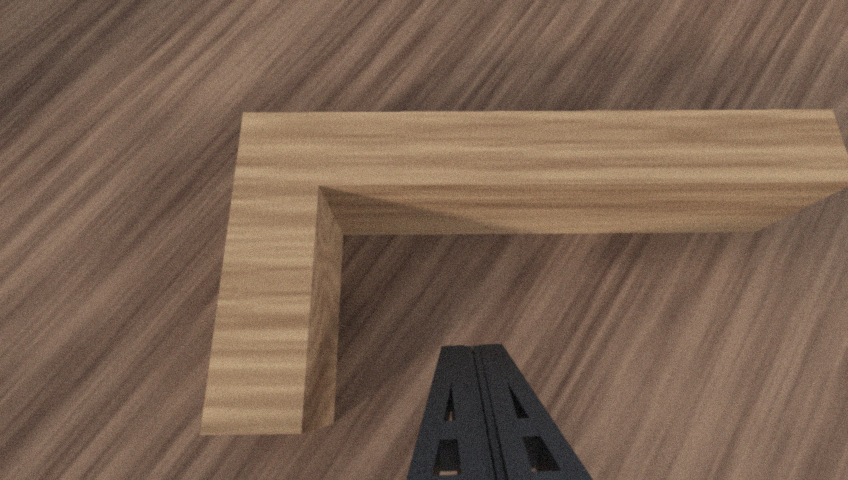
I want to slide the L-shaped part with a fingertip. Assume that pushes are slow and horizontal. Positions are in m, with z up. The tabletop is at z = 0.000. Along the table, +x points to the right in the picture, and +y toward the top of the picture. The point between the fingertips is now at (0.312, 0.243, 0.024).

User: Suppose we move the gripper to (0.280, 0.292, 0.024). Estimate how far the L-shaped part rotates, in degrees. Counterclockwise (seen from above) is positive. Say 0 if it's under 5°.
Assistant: -13

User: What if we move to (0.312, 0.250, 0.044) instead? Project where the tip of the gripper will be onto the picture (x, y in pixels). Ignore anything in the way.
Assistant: (482, 299)

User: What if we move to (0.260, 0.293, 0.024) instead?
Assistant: (244, 134)
